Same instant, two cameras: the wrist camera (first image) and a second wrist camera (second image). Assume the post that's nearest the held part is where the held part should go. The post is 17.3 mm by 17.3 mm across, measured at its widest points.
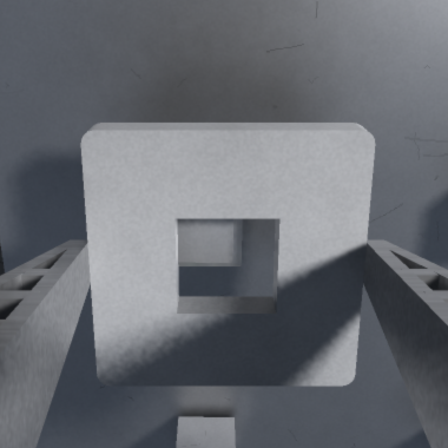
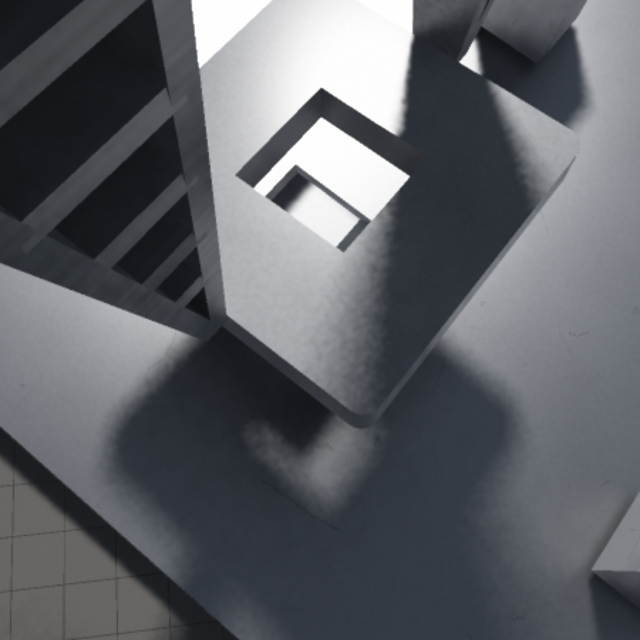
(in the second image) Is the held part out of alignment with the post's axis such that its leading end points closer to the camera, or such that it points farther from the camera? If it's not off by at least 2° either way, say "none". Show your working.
If it were straight, the held part would be seen about 26° from end-on
It's seen about 30° from end-on
Its rear end leans 30 - 26 = 4° farther from the camera, so its leading end points closer to the camera
Answer: Closer
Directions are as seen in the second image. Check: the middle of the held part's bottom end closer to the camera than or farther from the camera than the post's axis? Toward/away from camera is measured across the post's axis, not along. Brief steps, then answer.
The second image: leading end at (331, 193), post at (303, 223)
The first image: leading end at (226, 252), post at (203, 235)
Let g be the gap along the axis, d the offset away from the second image's camera, and s the offset to the right in the second image
s ≈ 3.9 mm
In the second image it looks 5.3 mm out along the axis: 0.41 g + 0.91 d - 0.03 s = 5.3
In the first image it looks 3.3 mm out along the axis: 0.42 g - 0.51 d + 0.75 s = 3.3
Solving: g = 5.2 mm, d = 3.6 mm
Answer: Farther
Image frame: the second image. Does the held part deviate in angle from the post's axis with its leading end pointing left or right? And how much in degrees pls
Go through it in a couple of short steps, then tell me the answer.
Leading end at (331, 193)
10 mm back along its center line: (331, 159)
If it were straight, that would be at (336, 163)
The difference has a component of 5.3 px left
At about 6.77 px/mm, that's 5.3 / 6.77 = 0.8 mm
Its rear end leans asin(0.8 / 10) = 5° that way, so its leading end points right
Answer: 5° right
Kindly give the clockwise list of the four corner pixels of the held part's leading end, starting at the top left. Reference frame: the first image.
(87, 122), (366, 122), (346, 365), (103, 365)
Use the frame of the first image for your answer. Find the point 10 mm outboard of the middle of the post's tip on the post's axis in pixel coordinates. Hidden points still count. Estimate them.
(202, 256)
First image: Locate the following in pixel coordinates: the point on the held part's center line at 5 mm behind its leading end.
(226, 261)
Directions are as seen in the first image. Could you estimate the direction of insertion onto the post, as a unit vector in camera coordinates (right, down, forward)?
[0.01, -0.43, 0.90]
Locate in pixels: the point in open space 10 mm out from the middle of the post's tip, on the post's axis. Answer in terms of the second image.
(305, 197)
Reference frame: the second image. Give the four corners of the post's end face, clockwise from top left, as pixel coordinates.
(297, 172), (359, 219), (309, 277), (245, 227)
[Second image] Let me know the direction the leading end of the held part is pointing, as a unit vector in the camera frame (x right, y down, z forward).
[0.00, 0.40, 0.92]
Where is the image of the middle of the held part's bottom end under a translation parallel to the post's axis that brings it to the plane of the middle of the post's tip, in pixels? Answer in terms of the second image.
(329, 207)
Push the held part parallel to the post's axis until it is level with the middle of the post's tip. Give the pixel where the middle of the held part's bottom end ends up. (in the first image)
(225, 241)
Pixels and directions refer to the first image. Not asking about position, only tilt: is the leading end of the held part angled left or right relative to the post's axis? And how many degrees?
0°
